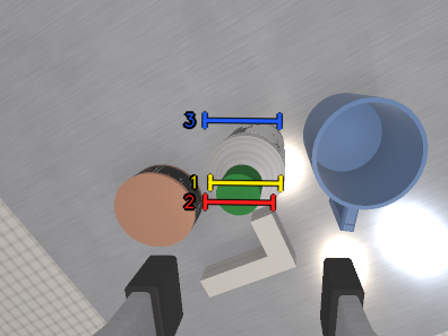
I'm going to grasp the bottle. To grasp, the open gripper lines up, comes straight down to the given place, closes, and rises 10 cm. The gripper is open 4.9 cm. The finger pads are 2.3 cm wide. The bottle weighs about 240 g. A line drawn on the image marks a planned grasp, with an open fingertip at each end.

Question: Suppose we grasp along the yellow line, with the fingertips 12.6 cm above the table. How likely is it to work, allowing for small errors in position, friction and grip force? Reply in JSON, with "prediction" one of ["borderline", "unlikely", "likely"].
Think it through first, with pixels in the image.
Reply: Open fingertips: (210, 182) and (280, 183)
Way in: clear.
The fingers overlap it by 2.1 cm from their tips.
Width at the pads: 2.7 cm
Once gripped, the pads press on it head-on.
Weight: about 240 g
Center of mass: (251, 160), 0.1 cm horizontally from the middle of where it's gripped
The pads can hold that.
Answer: {"prediction": "likely"}
